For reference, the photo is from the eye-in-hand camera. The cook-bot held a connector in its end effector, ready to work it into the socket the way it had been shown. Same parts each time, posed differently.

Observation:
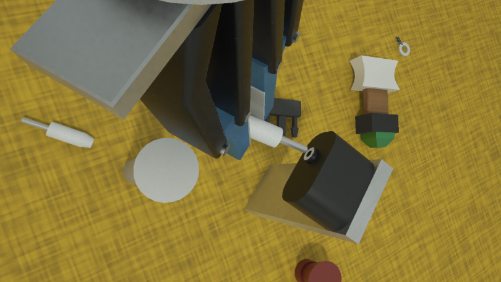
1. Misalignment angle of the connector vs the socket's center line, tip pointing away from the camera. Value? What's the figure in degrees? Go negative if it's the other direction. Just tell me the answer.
+4
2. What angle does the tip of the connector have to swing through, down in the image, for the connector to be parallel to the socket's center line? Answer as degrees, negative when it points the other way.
+13
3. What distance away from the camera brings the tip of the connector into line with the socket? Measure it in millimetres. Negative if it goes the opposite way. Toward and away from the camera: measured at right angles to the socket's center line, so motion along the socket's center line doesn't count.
+2.6
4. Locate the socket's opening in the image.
(309, 153)
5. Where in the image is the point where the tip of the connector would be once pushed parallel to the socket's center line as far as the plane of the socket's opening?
(311, 153)

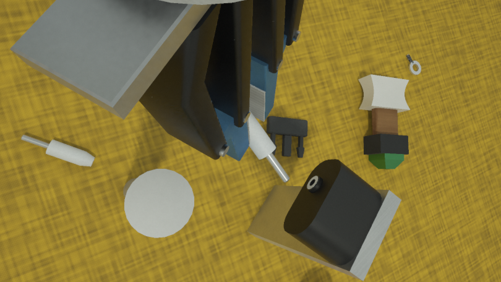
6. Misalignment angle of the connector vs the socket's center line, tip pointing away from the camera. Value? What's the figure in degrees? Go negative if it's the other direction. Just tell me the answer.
-3
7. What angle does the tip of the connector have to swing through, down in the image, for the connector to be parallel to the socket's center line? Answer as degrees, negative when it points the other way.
-17
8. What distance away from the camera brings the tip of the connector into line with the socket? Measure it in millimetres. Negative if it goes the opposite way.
-2.5
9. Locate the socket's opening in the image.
(312, 182)
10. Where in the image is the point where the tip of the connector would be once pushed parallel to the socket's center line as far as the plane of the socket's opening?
(302, 192)

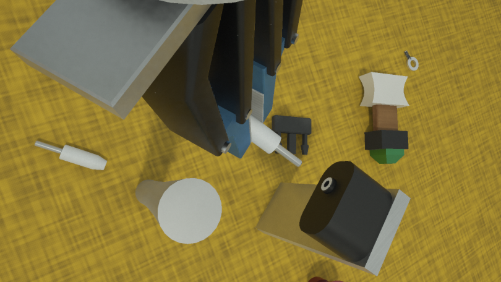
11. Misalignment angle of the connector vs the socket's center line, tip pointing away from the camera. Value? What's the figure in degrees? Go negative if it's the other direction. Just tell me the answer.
0
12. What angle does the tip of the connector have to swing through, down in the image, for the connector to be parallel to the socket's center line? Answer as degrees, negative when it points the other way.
0
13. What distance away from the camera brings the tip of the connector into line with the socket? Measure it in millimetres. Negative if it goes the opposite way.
0.0
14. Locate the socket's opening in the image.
(326, 183)
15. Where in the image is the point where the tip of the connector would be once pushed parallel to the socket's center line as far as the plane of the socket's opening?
(326, 183)

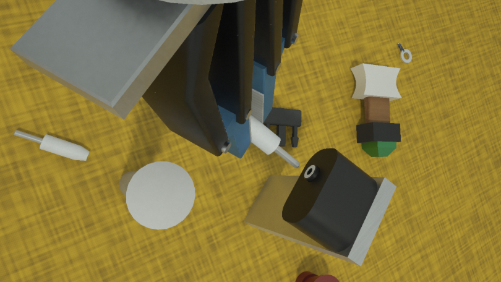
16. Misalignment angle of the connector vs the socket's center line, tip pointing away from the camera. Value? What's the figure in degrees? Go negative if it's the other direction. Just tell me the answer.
+2
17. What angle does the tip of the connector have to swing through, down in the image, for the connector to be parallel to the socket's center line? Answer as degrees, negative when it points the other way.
-2
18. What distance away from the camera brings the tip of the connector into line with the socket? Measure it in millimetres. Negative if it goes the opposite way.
-4.0
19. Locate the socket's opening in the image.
(309, 171)
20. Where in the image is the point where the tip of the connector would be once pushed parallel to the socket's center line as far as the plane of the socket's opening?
(305, 171)

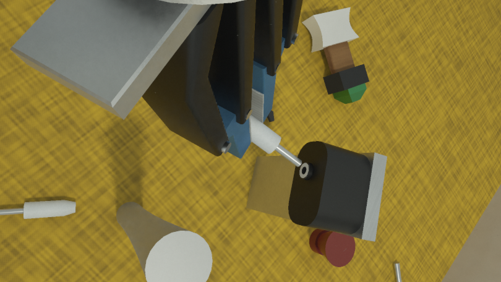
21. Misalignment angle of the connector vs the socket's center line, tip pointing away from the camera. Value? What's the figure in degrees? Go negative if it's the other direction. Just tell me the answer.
-7
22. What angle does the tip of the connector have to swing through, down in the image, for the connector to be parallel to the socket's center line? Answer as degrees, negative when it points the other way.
-20
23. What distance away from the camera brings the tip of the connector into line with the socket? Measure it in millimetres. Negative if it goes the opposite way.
-0.4
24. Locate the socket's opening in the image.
(304, 170)
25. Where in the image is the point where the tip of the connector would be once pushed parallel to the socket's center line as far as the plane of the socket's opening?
(304, 165)

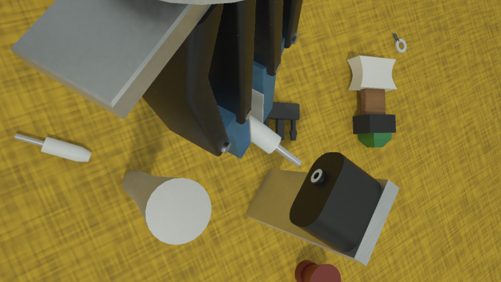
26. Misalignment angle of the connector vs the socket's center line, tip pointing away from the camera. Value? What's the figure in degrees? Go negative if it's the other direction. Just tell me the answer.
-4
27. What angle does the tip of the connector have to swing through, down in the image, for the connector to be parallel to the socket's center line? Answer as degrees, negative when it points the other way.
-1
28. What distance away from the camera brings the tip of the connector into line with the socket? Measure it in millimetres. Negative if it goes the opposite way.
+0.1
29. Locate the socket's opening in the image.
(316, 175)
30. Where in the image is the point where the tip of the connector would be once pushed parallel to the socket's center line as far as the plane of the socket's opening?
(316, 175)

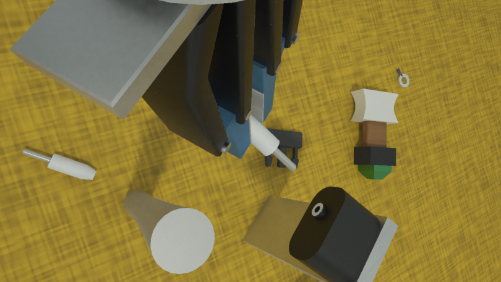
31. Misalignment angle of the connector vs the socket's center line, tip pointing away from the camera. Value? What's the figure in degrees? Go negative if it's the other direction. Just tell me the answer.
+3
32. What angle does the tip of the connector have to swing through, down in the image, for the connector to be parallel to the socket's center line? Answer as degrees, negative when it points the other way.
-3
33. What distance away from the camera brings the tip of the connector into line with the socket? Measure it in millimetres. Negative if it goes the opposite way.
-2.7
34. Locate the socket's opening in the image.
(317, 209)
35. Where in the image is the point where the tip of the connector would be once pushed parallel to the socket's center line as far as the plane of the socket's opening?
(325, 194)

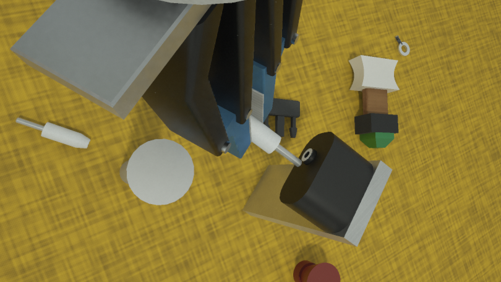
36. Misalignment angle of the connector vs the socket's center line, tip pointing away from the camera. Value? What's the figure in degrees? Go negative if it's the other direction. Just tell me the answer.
0
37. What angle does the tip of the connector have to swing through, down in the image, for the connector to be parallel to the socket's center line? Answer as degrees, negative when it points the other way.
0
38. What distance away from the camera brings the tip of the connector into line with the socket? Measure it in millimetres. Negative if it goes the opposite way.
+2.4
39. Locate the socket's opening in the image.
(306, 154)
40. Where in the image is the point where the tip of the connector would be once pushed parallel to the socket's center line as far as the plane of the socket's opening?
(301, 165)
